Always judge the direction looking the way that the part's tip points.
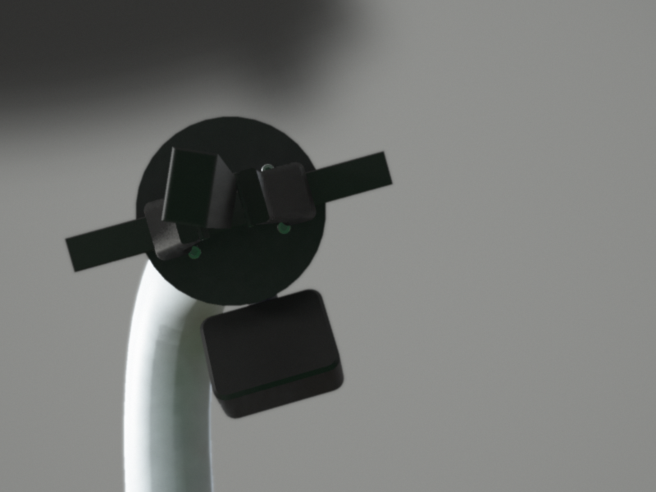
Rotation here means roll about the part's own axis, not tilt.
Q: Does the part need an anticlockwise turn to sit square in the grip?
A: no
